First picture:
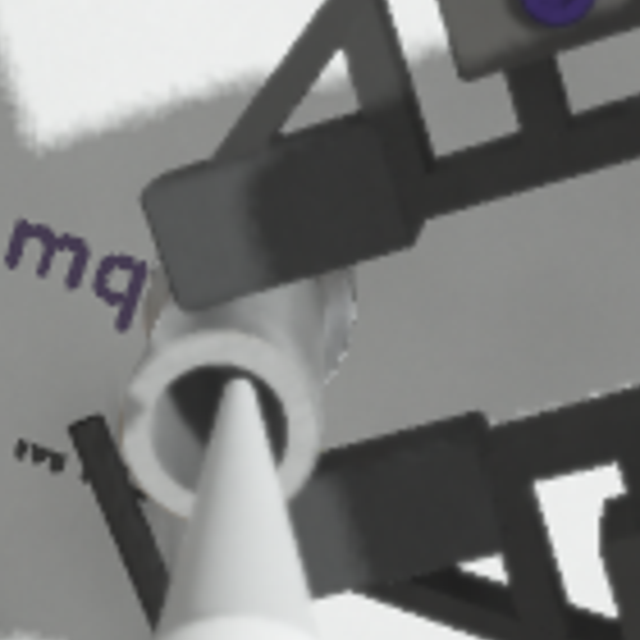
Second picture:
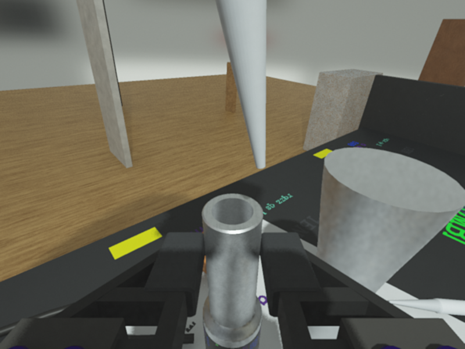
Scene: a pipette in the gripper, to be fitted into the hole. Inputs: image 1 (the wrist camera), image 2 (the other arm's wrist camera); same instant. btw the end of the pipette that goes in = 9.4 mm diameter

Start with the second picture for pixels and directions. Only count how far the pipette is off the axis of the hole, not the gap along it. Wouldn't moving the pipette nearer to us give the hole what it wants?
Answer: No

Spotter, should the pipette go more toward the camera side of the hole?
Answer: No

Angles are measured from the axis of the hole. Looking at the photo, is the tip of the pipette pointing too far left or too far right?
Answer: It's pointing too far right.

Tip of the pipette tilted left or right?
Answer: Right

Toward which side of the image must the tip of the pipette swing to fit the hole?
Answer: Left

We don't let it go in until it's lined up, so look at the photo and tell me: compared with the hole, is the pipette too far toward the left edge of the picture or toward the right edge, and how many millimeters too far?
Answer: Toward the right edge, 5.9 mm

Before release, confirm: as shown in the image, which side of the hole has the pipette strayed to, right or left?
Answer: Right

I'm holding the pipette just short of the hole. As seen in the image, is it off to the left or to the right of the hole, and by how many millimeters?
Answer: To the right, 5.9 mm
